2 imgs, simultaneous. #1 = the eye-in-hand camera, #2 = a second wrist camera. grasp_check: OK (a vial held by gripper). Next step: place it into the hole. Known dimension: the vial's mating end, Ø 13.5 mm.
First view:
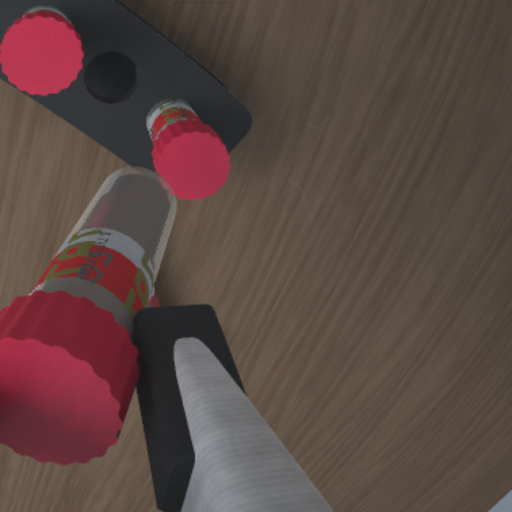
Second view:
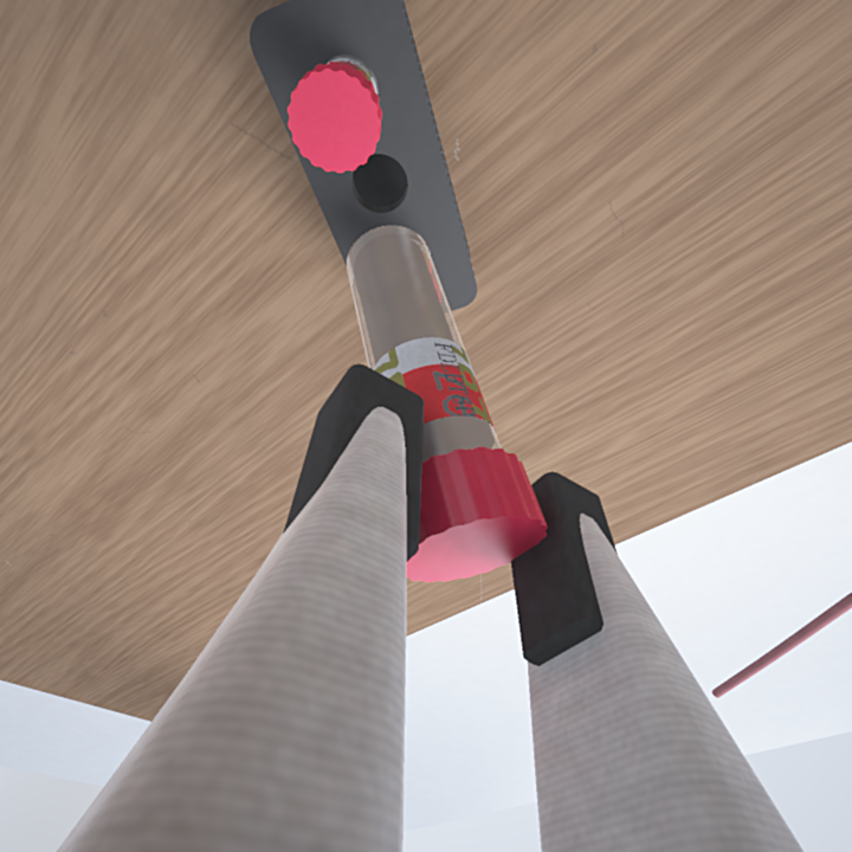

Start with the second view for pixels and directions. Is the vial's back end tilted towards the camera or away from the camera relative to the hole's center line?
Away
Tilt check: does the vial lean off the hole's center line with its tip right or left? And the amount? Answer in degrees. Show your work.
Tip at (387, 258)
50 mm back along its center line: (471, 545)
If it were straight, that would be at (371, 497)
The difference has a component of 114.4 px right
At about 9.89 px/mm, that's 114.4 / 9.89 = 11.6 mm
Its back end leans asin(11.6 / 50) = 13° that way, so its tip points left
Final answer: 13° left
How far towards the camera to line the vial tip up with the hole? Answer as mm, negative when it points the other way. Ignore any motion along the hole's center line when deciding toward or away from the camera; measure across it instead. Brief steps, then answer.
The second view: tip at (387, 258), hole at (379, 184)
The first view: tip at (138, 201), hole at (111, 77)
Let g be the gap along the axis, d the offset away from the second view's camera, and s the offset to the right in the second view
s ≈ 2.8 mm
In the second view it looks 10.7 mm out along the axis: 0.3 g + 0.95 d - 0.03 s = 10.7
In the first view it looks 21.3 mm out along the axis: 0.27 g - 0.95 d + 0.17 s = 21.3
Solving: g = 55.5 mm, d = -6.2 mm
Final answer: -6.2
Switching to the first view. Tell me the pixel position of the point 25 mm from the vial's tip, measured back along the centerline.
(103, 274)
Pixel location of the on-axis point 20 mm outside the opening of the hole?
(118, 100)
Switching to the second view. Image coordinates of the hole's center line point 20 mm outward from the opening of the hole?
(376, 214)
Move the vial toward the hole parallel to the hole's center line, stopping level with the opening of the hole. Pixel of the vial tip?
(393, 158)
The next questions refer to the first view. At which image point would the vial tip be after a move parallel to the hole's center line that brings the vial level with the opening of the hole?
(112, 103)
